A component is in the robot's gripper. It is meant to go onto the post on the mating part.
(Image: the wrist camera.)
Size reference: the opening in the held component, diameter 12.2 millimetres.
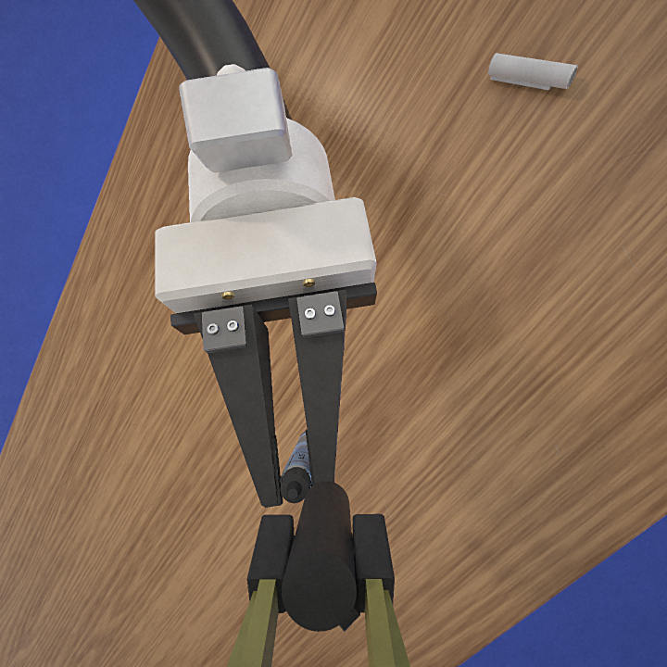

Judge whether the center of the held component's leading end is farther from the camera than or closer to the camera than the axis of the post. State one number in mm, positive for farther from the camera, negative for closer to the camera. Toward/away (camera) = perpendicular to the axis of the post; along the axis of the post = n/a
0.3
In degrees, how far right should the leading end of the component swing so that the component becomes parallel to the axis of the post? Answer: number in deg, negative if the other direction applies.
-1
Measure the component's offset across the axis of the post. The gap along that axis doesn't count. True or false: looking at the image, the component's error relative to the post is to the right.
True
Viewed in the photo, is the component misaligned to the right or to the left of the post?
Right
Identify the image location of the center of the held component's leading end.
[326, 504]
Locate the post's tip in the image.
[292, 493]
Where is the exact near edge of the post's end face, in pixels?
[293, 488]
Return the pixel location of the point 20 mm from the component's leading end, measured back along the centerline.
[324, 530]
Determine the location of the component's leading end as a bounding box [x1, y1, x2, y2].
[303, 480, 349, 528]
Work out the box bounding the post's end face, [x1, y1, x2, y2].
[287, 488, 297, 498]
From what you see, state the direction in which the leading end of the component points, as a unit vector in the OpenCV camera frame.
[0.01, 0.10, 1.00]
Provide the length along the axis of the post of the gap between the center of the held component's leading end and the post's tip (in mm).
3.0
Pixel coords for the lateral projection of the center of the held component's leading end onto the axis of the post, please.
[291, 496]
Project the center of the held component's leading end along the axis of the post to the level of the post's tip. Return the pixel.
[326, 501]
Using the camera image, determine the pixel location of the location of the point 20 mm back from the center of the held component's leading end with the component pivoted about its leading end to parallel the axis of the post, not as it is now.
[325, 530]
